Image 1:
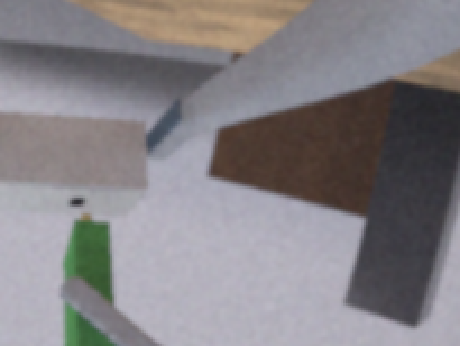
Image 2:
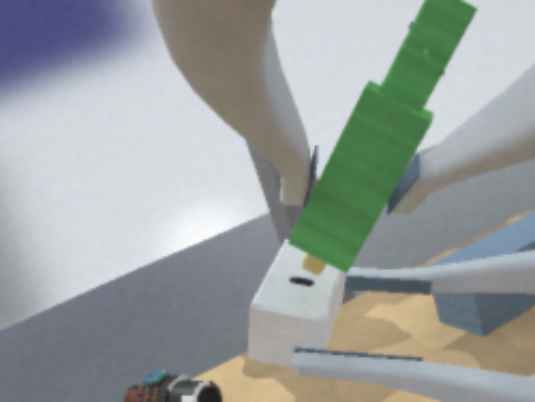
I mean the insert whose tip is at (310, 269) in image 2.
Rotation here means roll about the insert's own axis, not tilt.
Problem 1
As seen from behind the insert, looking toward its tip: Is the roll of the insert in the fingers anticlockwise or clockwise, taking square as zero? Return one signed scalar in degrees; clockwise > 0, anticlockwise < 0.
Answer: 15.0
